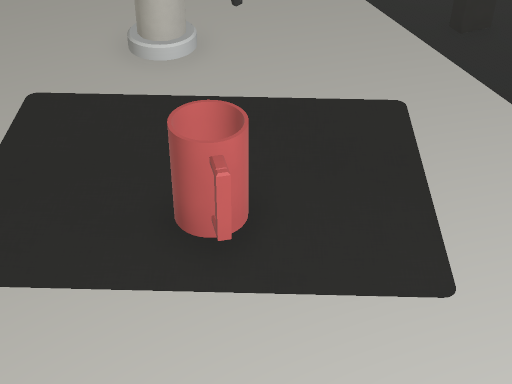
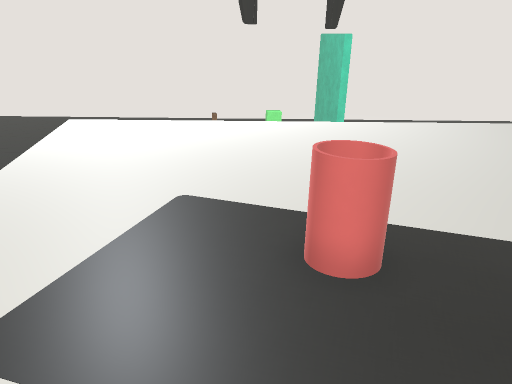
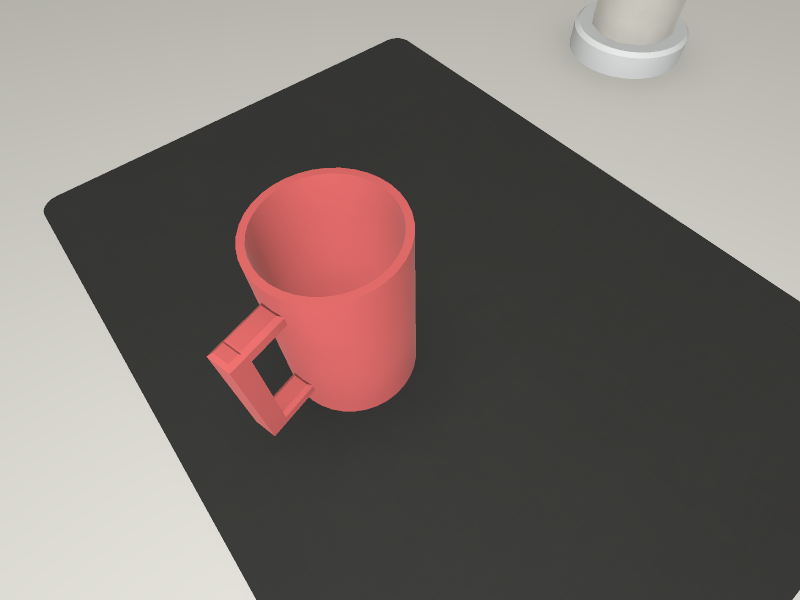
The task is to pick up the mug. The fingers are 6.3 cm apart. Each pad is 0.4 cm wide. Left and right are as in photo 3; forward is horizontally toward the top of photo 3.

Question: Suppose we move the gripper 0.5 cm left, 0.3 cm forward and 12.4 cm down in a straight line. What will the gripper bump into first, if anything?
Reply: The mug
